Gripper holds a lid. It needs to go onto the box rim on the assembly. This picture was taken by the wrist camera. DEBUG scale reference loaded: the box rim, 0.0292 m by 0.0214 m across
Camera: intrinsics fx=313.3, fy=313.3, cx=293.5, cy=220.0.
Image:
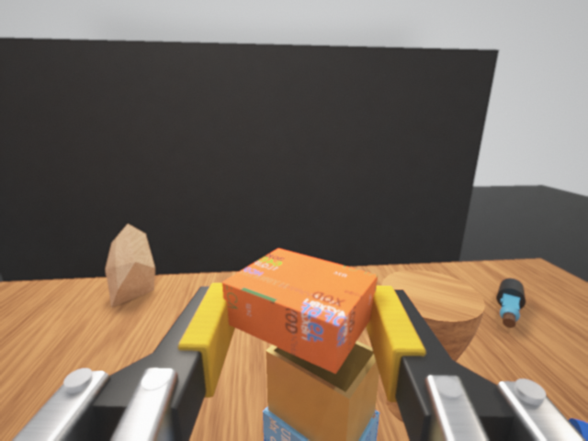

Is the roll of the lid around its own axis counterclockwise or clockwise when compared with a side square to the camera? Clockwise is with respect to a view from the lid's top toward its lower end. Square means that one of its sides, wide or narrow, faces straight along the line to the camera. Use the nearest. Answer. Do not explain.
Clockwise
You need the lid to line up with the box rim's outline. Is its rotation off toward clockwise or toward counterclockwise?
It's off toward counterclockwise.
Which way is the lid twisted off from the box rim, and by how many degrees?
Counterclockwise, 5.2°
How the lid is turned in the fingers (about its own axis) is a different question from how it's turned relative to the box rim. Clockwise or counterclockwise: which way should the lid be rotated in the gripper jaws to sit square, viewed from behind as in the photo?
Counterclockwise
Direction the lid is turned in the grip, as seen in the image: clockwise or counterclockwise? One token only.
clockwise
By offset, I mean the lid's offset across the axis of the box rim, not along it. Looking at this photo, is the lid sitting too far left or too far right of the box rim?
It's sitting too far left.
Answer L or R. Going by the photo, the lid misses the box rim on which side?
L
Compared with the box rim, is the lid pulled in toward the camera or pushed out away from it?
Pulled in
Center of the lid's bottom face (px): (301, 319)
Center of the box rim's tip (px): (323, 351)
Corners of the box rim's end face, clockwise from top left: (265, 350), (305, 317), (381, 352), (349, 399)
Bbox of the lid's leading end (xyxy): [225, 283, 373, 375]
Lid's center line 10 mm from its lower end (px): (301, 290)
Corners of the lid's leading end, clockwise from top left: (225, 324), (278, 283), (373, 315), (335, 375)
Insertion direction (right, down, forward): [0.00, 0.95, 0.32]
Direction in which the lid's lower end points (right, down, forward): [0.00, 0.95, 0.32]
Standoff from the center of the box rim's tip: 11.9 mm
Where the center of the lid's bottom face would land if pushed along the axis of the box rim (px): (300, 351)
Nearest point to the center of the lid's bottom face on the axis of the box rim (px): (325, 319)
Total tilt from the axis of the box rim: 0.0°
